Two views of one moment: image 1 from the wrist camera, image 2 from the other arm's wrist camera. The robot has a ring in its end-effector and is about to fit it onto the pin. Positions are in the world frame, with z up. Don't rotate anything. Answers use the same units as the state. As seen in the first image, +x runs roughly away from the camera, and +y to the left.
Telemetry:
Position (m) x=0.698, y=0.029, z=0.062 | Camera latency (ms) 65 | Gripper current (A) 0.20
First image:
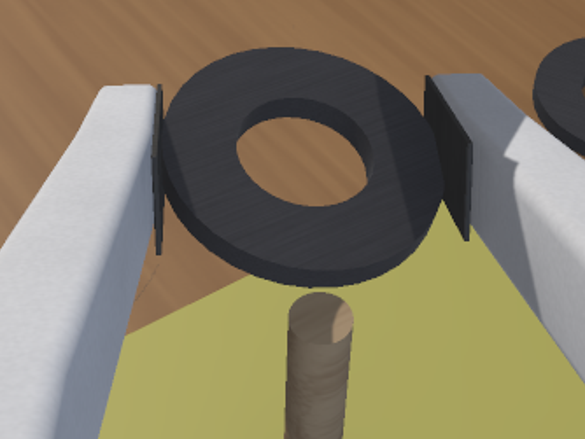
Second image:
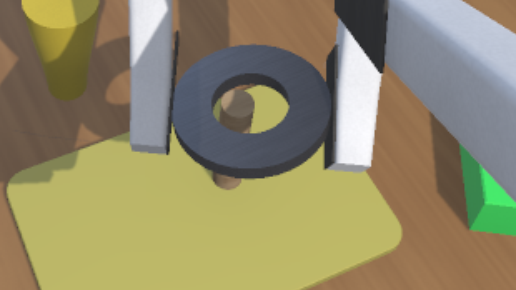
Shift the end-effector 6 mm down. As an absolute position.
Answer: x=0.698, y=0.029, z=0.056
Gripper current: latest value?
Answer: 0.20 A
